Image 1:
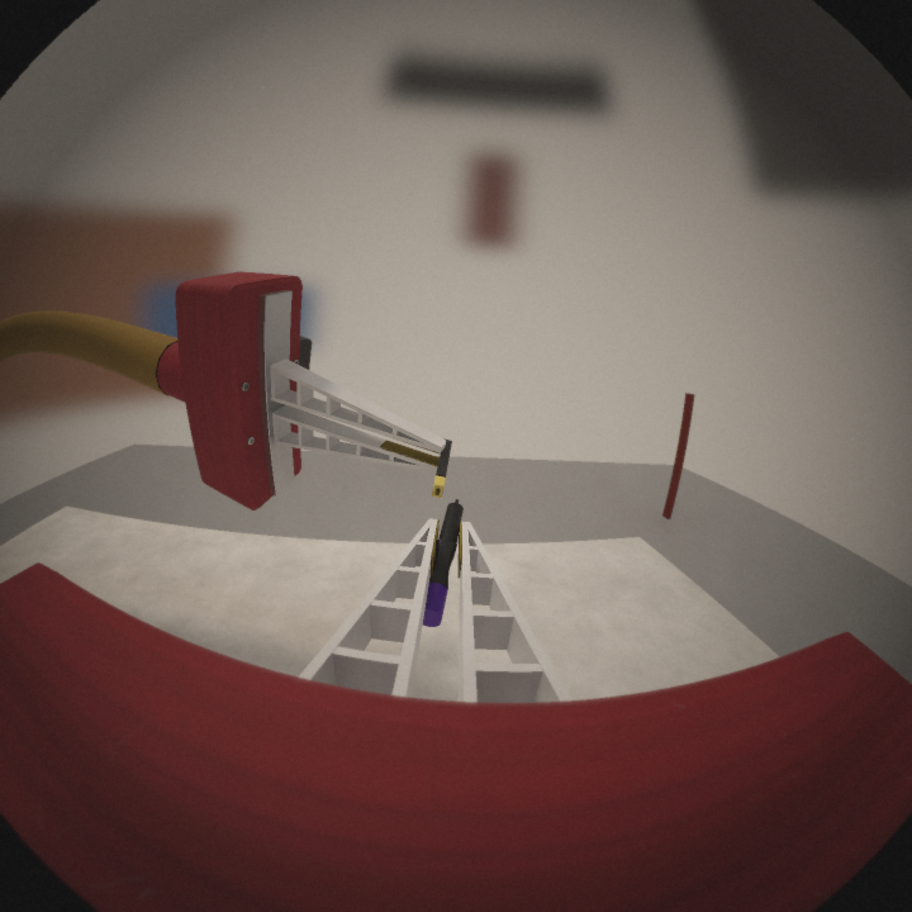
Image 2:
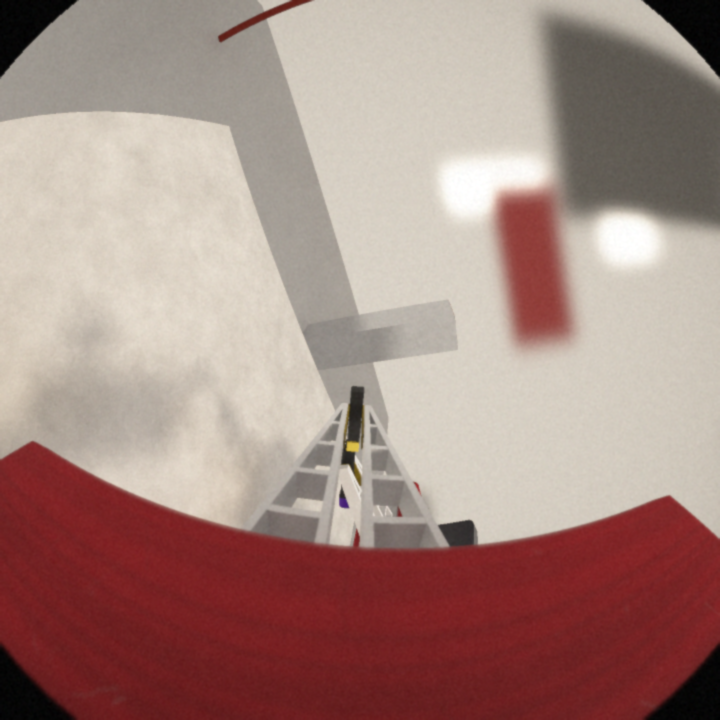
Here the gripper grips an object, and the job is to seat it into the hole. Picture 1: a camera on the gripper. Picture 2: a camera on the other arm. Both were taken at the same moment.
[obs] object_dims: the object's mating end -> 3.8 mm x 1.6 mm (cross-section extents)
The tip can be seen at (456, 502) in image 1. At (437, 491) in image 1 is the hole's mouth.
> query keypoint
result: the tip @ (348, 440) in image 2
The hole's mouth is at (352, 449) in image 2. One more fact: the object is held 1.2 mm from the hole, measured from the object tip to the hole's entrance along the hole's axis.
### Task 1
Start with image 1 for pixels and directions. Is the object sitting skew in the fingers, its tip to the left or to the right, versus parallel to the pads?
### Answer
right
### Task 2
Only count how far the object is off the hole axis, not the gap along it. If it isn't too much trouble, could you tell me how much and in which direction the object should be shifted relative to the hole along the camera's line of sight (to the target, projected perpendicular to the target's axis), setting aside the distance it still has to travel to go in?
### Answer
3.2 mm toward the camera
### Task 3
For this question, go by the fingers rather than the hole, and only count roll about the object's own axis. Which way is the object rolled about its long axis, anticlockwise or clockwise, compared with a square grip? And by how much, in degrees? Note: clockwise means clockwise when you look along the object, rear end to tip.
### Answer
Unclear from this view: somewhere between 37° clockwise and 1° clockwise. I'd look again from closer, or from another side.
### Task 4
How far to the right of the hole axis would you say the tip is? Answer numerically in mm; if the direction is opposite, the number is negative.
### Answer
+8.9
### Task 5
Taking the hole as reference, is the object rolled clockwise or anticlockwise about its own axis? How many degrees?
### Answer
Unclear from this view: probably between 14° clockwise and 22° anticlockwise. I'd look again from closer, or from another side.
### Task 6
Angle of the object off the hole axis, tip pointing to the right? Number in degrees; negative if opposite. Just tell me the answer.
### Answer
+4
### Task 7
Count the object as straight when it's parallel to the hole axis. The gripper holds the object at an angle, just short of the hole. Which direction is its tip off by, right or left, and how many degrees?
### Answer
Right, 4 degrees
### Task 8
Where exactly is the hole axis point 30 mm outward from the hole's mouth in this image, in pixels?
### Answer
(427, 541)
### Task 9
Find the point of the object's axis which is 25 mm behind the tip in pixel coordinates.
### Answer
(447, 541)
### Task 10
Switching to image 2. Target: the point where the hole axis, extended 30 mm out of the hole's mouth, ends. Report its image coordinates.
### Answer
(349, 482)
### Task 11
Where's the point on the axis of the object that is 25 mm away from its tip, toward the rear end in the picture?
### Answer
(347, 470)
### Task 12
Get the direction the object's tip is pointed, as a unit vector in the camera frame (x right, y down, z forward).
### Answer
[0.06, -0.93, -0.36]
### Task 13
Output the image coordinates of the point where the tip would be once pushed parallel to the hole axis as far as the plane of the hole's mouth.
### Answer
(349, 438)
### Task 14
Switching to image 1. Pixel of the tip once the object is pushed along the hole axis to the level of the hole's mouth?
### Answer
(456, 500)
